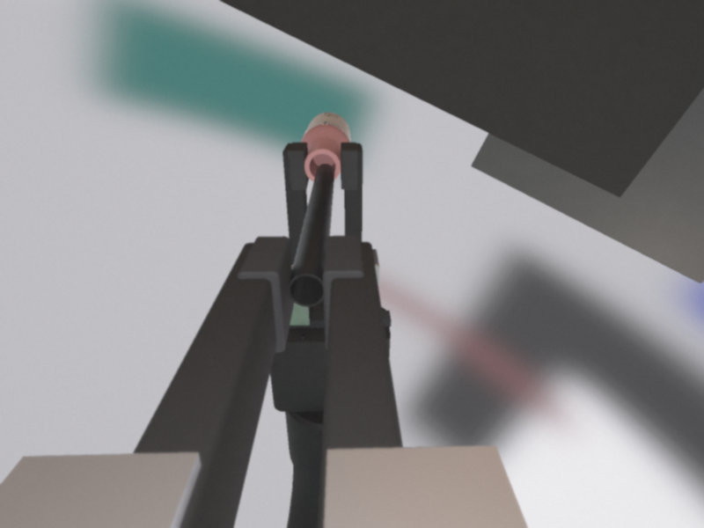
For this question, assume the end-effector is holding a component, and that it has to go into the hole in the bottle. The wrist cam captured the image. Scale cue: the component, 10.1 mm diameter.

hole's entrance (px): (322, 167)
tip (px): (325, 172)
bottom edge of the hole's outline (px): (322, 180)
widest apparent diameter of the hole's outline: 27 px
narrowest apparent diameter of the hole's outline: 26 px
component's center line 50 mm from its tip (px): (321, 200)
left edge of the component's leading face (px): (316, 172)
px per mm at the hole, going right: 1.8
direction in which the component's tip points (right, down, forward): [-0.03, -0.42, 0.91]

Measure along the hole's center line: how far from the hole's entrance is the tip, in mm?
Can't tell exactly when looking along the axis: roughly 0 to 23 mm. A look from the side would settle it.
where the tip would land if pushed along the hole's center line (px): (326, 169)
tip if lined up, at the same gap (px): (321, 170)

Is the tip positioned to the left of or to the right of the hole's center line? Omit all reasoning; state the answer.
right

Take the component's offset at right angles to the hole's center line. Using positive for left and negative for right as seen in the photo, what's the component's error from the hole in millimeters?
-1.9 mm

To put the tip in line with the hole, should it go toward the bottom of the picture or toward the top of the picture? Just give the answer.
up

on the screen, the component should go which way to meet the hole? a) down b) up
b
